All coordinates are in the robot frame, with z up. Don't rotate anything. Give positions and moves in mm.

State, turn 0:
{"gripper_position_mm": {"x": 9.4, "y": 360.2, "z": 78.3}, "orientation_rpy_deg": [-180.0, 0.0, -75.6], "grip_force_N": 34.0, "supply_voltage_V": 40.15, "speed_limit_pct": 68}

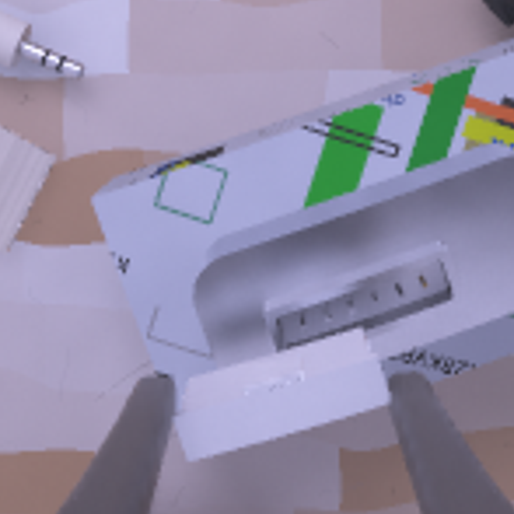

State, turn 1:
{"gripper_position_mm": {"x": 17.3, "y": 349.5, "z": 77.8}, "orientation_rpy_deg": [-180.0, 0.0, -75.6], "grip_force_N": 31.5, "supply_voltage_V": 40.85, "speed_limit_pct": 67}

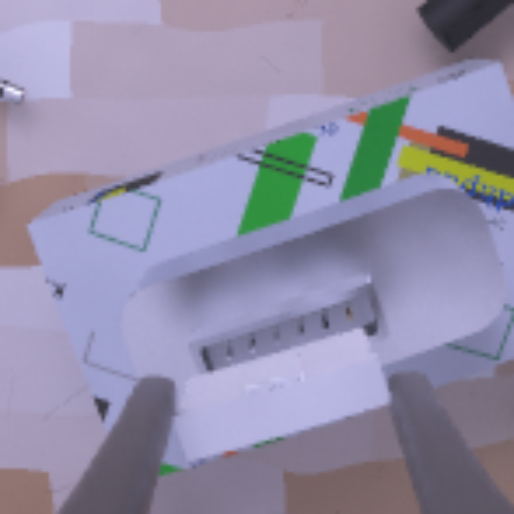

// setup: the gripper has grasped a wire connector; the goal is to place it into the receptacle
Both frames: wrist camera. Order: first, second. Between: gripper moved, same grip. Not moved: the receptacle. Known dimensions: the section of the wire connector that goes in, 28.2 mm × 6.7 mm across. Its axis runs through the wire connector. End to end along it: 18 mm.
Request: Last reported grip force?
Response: 31.5 N

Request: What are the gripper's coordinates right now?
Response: {"x": 17.3, "y": 349.5, "z": 77.8}

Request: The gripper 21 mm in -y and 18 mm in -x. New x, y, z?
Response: {"x": -0.7, "y": 328.5, "z": 77.8}

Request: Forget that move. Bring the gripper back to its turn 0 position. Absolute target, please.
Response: {"x": 9.4, "y": 360.2, "z": 78.3}
